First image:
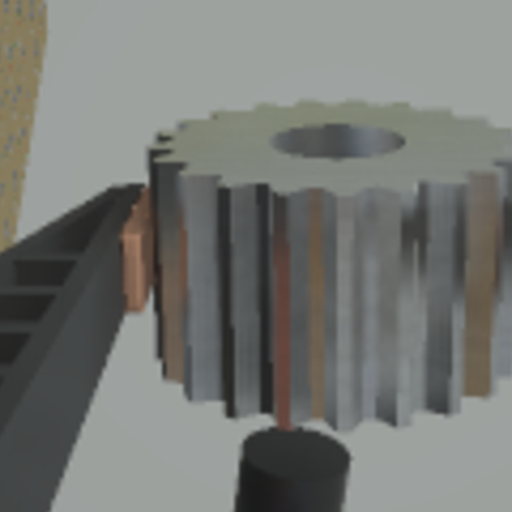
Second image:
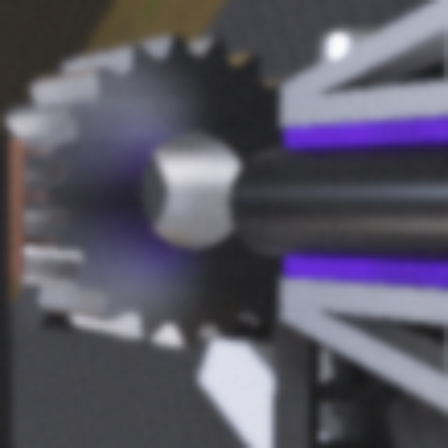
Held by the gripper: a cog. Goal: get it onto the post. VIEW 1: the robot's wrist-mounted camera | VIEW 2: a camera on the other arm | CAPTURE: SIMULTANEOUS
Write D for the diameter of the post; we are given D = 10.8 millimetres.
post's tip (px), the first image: (296, 452)
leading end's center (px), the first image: (337, 349)
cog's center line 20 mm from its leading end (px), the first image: (337, 147)
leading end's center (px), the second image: (194, 190)
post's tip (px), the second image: (270, 202)
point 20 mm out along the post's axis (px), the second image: (168, 202)
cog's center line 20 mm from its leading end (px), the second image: (123, 191)
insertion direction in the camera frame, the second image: [0.42, 0.00, -0.91]
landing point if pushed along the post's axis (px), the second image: (250, 189)
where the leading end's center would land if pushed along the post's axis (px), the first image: (322, 449)
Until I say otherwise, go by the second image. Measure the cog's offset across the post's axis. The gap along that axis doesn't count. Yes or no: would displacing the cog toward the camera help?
No
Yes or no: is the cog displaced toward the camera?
Yes
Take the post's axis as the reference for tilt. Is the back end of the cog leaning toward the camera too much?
No
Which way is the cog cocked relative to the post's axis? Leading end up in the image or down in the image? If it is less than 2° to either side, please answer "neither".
neither
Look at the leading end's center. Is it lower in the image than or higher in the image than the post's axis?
higher
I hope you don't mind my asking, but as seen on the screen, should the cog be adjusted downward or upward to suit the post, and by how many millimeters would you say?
Downward, 1.3 mm
